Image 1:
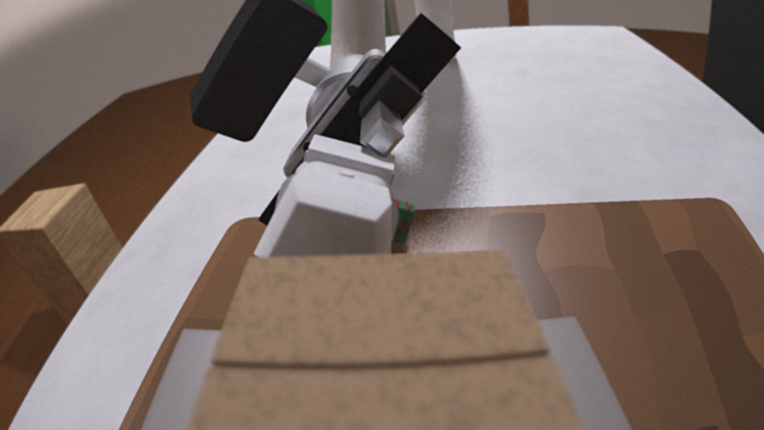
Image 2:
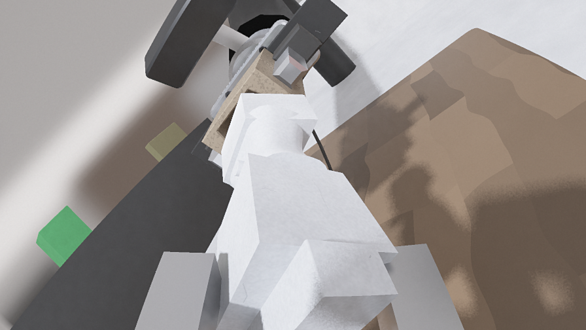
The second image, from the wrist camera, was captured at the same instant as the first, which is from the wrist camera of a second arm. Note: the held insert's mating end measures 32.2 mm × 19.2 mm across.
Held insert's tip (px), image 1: [328, 243]
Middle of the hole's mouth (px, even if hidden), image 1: [378, 316]
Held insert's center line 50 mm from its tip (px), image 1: [342, 190]
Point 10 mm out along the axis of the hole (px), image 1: [377, 280]
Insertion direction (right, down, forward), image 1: [0.03, 0.49, -0.87]
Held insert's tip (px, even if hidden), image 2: [256, 119]
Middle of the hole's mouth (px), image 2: [252, 125]
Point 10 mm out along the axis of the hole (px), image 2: [249, 134]
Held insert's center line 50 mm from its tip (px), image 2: [282, 227]
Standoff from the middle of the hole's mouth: 18 mm
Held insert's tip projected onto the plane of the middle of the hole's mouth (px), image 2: [260, 102]
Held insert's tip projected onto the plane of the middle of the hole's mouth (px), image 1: [320, 303]
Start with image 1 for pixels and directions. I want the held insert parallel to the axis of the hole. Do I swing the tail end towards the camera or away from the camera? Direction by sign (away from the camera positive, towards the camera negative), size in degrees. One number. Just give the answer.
-14
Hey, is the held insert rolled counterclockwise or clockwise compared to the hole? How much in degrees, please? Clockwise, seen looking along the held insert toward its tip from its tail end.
Counterclockwise, 17 degrees
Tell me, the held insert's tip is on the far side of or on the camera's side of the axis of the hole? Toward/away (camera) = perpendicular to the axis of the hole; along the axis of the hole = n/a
Camera's side
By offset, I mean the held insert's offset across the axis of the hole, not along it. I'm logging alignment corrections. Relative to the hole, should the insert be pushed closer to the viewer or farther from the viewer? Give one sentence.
It should be pushed farther from the viewer.
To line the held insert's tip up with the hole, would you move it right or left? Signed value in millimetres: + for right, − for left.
10
